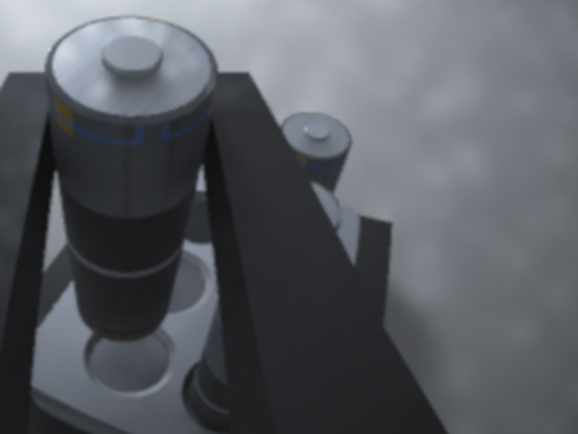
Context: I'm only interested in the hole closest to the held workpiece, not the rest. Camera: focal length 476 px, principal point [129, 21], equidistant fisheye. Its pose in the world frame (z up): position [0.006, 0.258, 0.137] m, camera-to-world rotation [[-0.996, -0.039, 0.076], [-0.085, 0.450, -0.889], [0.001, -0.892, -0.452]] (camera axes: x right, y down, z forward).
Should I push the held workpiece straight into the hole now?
No. Swing the held workpiece's rear end 6° away from the camera, pivoting on its lower end. Move the held workpiece 1.7 mm right and 1.3 mm toward the camera. Then guide it straight in.
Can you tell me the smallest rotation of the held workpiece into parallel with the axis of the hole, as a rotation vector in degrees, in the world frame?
[6, 2, 0]
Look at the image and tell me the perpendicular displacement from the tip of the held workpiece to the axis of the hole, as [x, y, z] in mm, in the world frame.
[-1.8, 1.2, 0.0]
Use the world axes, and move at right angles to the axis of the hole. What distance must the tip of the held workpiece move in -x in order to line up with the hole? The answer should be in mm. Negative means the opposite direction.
+1.8
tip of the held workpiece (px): [122, 301]
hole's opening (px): [130, 356]
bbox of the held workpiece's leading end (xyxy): [76, 262, 168, 342]
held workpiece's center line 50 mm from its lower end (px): [127, 167]
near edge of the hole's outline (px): [130, 390]
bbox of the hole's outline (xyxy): [90, 323, 169, 390]
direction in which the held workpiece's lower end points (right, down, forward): [-0.03, 0.84, 0.55]
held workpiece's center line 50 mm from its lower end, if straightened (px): [120, 141]
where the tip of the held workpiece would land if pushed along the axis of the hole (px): [123, 351]
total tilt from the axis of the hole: 6°
